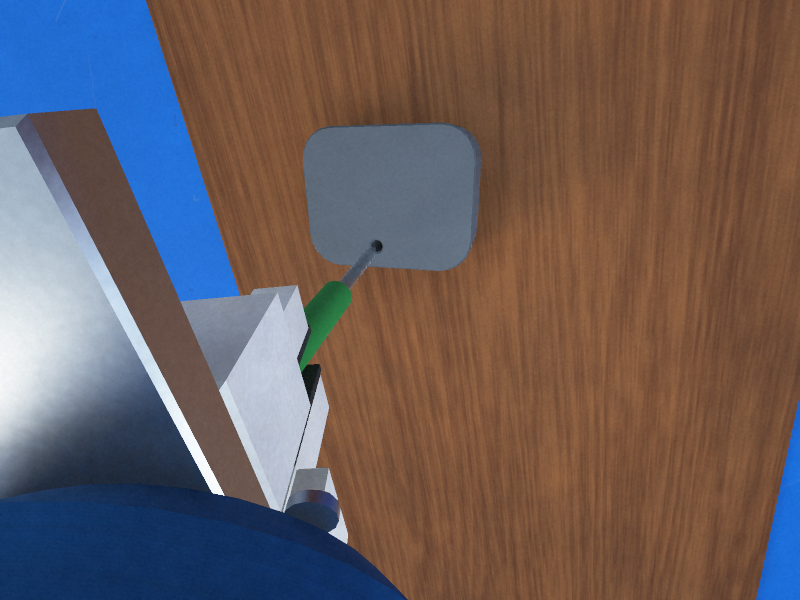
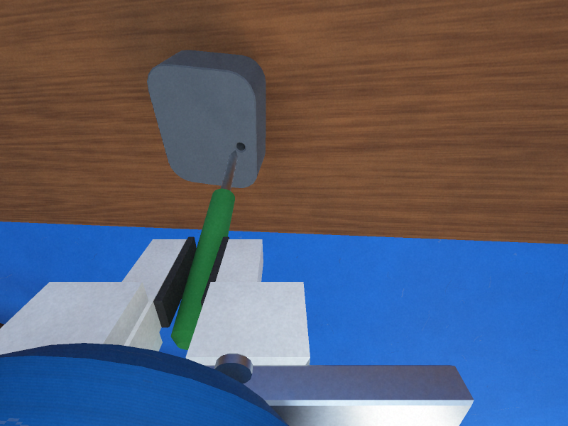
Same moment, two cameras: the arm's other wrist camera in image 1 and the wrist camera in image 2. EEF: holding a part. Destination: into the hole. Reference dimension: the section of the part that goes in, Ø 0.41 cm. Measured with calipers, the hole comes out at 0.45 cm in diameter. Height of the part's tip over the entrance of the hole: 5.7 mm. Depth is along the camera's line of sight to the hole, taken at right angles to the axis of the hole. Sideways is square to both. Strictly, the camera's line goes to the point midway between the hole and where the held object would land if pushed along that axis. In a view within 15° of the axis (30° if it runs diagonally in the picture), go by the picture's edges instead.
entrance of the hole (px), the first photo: (376, 246)
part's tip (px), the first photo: (374, 247)
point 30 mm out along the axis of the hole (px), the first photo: (345, 269)
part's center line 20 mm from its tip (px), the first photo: (355, 271)
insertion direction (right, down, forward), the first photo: [0.26, -0.36, 0.90]
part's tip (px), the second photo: (235, 150)
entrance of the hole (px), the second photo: (240, 147)
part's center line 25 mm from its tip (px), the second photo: (227, 182)
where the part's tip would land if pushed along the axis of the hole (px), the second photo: (238, 144)
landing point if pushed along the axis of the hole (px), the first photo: (379, 244)

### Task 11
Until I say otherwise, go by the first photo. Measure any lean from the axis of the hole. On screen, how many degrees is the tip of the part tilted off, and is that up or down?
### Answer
8°, up

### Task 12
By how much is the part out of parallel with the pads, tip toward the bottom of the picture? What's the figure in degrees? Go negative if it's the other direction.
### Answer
0

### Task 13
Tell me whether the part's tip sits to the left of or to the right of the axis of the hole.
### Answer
right

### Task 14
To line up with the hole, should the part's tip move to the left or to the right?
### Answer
left

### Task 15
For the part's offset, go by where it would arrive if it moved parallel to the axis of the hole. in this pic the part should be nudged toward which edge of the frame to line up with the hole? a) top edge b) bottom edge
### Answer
b
